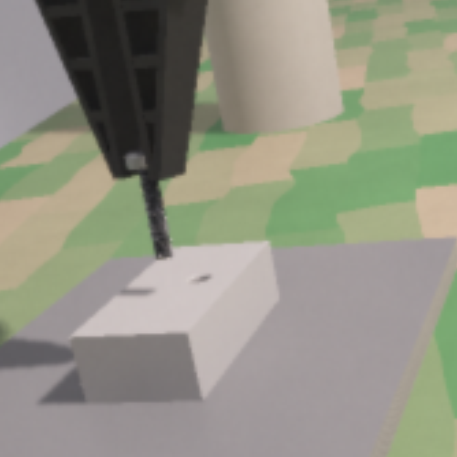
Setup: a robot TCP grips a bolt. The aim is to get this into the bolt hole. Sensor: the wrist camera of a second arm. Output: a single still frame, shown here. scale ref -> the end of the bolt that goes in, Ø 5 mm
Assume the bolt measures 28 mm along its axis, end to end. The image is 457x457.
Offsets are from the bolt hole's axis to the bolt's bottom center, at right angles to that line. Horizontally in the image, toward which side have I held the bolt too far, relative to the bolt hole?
The left.
